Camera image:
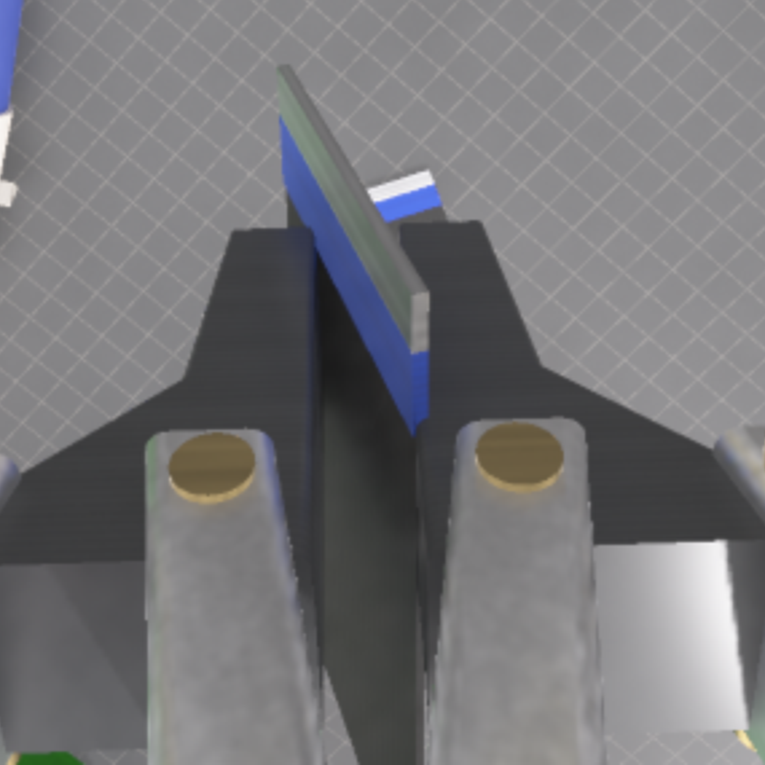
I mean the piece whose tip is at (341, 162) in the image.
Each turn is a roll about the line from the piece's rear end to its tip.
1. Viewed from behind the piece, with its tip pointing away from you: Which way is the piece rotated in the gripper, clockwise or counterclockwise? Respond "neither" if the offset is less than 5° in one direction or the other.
Clockwise
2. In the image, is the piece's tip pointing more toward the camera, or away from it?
Toward
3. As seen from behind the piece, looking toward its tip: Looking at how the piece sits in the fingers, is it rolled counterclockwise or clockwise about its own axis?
Clockwise
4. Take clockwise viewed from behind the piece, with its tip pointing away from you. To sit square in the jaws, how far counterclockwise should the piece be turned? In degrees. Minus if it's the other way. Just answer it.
17
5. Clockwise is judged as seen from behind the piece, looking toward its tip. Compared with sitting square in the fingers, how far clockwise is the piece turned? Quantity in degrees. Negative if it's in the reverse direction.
17
